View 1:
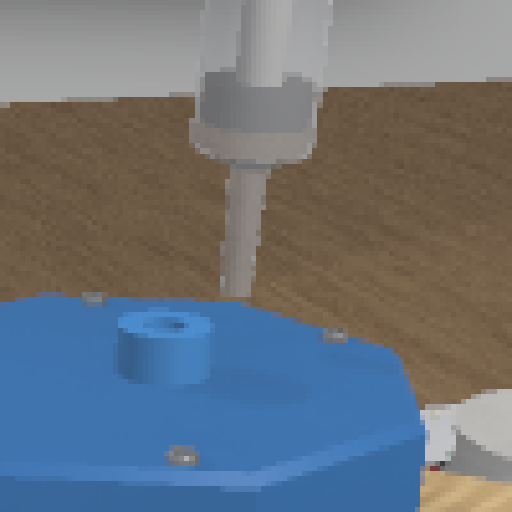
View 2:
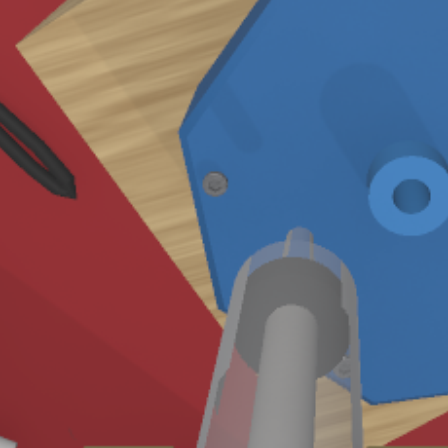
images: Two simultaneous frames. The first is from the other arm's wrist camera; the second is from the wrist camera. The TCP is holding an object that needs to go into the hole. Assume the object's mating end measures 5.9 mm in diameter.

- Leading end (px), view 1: [235, 292]
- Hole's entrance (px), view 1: [165, 324]
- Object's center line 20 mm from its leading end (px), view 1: [249, 169]
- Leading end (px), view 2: [299, 240]
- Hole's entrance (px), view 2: [411, 196]
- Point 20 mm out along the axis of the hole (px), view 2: [420, 248]
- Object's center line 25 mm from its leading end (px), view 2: [294, 302]
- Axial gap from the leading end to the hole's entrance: 0.0005 m
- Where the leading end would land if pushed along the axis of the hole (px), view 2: [300, 238]
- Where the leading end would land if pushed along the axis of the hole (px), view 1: [234, 295]

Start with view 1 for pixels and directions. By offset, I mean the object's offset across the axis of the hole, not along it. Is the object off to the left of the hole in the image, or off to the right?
It's off to the right.

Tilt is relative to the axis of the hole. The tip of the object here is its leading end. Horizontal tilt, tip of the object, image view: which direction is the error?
Left

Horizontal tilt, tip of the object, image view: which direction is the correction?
Right

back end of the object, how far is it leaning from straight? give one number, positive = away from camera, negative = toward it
-3.0°

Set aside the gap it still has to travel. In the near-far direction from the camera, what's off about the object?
It's too far from the camera.

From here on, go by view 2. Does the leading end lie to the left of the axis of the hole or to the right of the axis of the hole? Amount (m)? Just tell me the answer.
0.0193 m left

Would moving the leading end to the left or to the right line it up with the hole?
Right
